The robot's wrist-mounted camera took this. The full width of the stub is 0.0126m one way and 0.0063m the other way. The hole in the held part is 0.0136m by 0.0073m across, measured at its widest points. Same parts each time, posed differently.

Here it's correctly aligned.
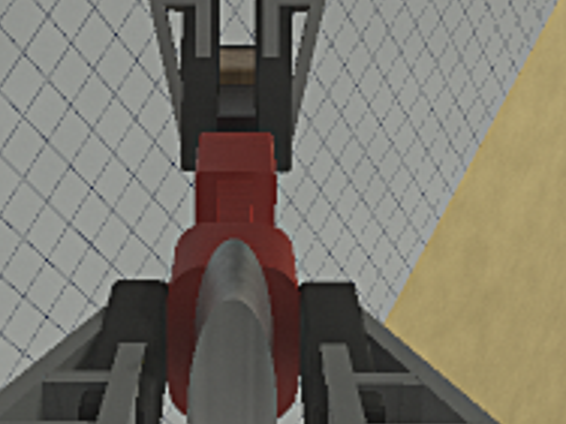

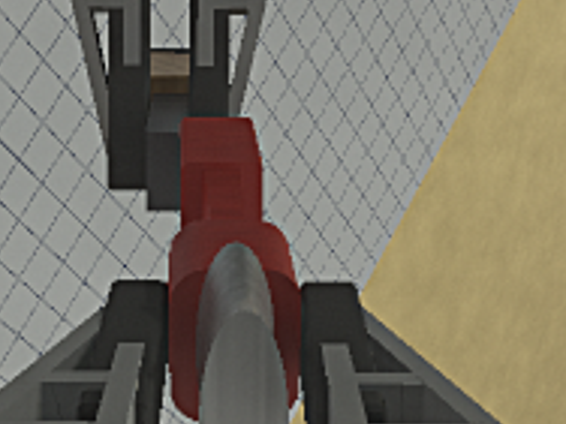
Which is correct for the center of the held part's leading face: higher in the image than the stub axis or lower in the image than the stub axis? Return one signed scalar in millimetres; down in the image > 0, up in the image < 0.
0

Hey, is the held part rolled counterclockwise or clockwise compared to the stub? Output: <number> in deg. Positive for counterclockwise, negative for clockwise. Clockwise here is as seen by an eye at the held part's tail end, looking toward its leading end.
0
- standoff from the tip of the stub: 1 mm

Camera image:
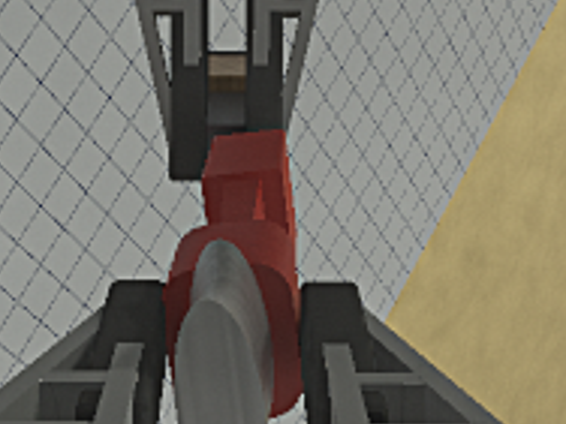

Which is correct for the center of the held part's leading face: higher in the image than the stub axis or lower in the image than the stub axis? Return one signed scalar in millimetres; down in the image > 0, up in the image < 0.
0

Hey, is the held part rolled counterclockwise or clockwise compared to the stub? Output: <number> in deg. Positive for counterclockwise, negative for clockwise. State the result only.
7

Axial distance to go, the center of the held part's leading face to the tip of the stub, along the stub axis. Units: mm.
Unclear when looking along the axis: roughly 0 to 22 mm. A look from the side would help.

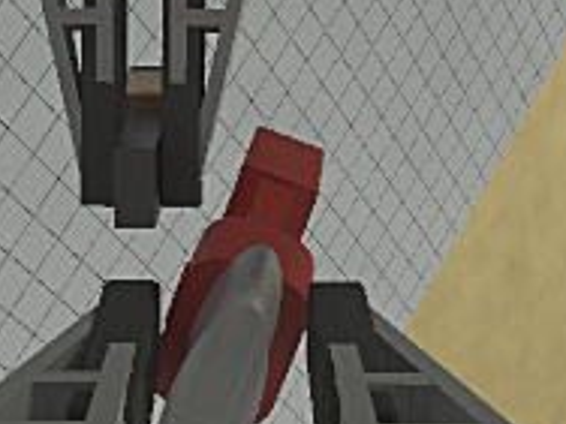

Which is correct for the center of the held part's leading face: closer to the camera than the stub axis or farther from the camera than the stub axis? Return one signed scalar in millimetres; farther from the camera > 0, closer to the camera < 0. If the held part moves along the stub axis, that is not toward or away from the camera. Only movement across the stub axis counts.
-6

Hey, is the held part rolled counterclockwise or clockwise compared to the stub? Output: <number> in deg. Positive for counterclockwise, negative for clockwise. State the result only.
-20
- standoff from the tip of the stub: 1 mm

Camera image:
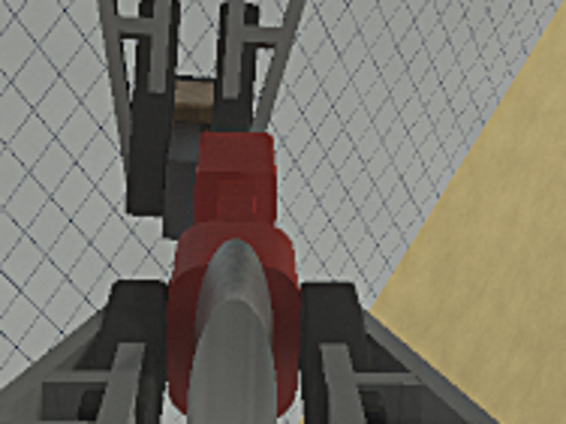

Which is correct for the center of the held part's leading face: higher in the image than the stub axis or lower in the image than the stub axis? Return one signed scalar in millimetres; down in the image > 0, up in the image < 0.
-2

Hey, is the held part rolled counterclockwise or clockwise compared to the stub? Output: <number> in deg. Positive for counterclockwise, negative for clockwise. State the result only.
3
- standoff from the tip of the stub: 1 mm

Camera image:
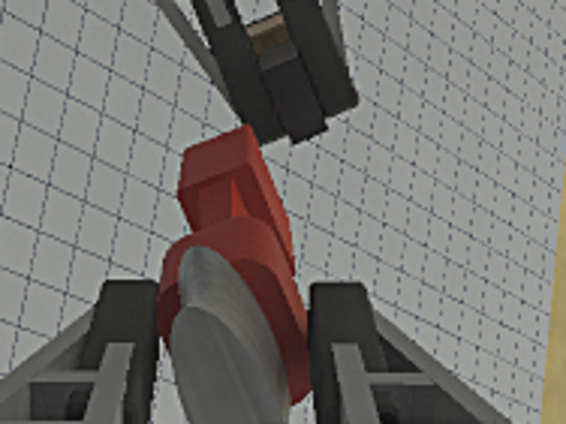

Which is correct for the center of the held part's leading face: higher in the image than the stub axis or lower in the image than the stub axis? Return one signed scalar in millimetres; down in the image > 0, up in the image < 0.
12

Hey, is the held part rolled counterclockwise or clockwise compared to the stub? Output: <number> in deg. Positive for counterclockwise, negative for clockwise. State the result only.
-1

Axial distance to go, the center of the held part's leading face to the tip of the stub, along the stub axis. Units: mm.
Unclear when looking along the axis: roughly 0 to 13 mm. A look from the side would help.

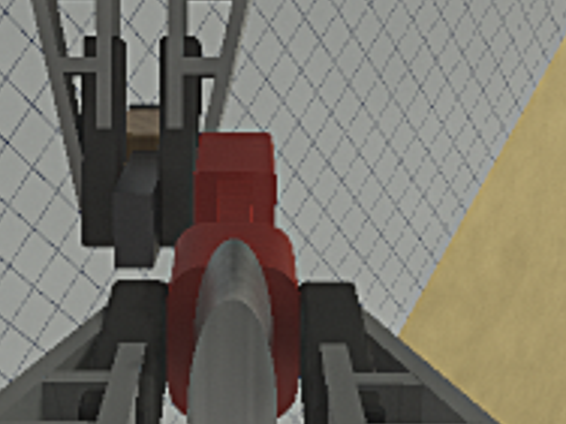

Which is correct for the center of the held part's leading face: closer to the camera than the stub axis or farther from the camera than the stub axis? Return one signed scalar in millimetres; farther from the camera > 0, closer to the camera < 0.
-13

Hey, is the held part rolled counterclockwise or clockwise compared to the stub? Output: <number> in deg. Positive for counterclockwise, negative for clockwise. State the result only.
0
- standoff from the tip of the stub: 7 mm

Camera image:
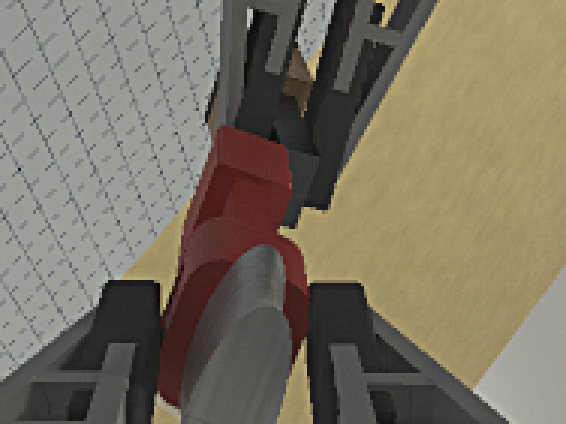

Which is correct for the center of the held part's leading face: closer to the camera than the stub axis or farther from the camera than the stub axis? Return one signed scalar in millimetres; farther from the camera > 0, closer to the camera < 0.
-5

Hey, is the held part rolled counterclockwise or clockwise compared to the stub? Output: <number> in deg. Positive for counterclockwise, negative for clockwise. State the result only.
-3
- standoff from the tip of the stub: 5 mm
